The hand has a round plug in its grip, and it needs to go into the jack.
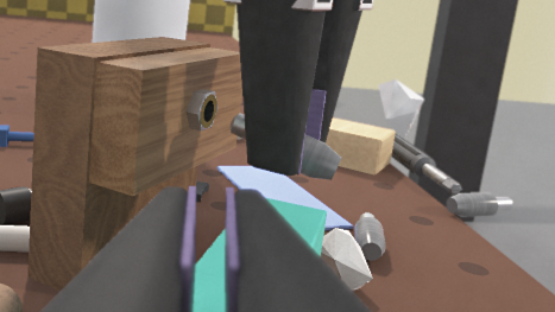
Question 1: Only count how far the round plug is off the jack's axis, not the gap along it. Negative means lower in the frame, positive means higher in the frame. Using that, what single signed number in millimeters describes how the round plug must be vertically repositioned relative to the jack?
+2 mm
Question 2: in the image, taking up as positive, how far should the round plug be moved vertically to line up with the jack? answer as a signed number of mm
+2 mm
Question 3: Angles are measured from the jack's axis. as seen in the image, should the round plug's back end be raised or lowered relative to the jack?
it should be raised.
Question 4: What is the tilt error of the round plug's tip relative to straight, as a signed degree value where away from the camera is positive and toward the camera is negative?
-13°
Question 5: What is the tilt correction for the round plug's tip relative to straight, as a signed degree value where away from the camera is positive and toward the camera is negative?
+13°
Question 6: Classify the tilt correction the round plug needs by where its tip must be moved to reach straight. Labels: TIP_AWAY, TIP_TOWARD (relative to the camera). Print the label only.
TIP_AWAY
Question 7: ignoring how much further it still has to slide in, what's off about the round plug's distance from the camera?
it's too close
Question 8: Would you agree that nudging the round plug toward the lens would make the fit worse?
Yes
